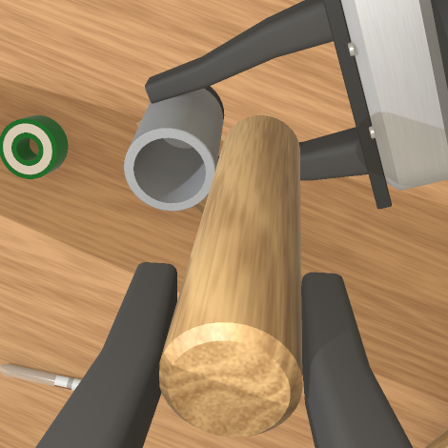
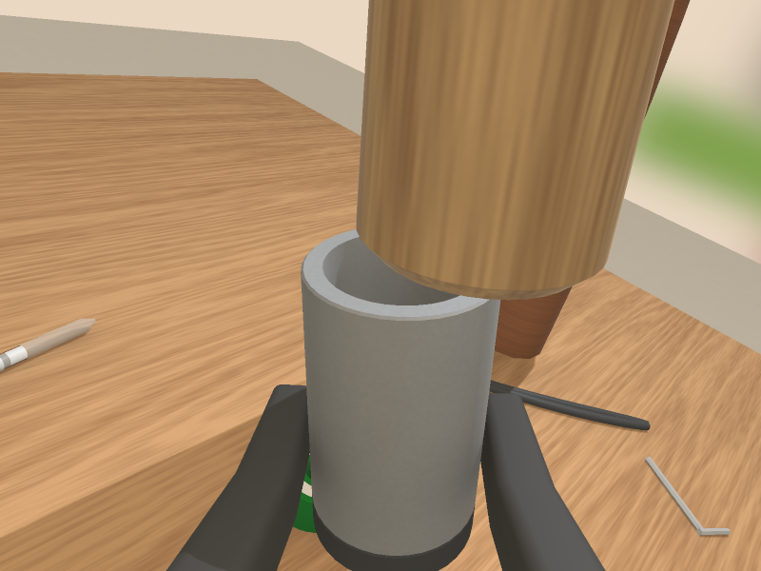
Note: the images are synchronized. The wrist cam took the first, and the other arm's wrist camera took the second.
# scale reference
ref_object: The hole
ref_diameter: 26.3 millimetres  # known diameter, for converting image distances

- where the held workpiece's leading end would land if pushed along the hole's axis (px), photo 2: [460, 413]
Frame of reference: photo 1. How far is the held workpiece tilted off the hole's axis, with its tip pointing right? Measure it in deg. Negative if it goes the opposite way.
3
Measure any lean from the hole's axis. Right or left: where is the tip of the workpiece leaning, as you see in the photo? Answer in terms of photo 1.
right
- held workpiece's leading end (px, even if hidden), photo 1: [261, 149]
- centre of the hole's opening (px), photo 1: [169, 171]
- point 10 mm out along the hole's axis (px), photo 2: [403, 209]
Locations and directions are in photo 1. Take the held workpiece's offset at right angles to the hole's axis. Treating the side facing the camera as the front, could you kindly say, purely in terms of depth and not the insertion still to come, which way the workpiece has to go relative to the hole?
Toward the back
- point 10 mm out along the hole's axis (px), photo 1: [165, 184]
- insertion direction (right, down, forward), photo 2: [-0.02, 0.87, 0.49]
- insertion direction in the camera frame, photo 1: [0.06, -0.44, 0.90]
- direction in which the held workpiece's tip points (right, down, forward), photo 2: [-0.07, 0.89, 0.46]
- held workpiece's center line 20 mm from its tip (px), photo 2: [509, 37]
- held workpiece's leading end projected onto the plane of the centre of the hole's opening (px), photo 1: [261, 125]
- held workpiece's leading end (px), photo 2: [476, 250]
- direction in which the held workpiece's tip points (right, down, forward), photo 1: [0.11, -0.40, 0.91]
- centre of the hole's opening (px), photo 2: [401, 264]
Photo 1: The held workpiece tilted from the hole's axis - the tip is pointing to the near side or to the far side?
far side
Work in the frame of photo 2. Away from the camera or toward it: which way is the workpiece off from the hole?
toward
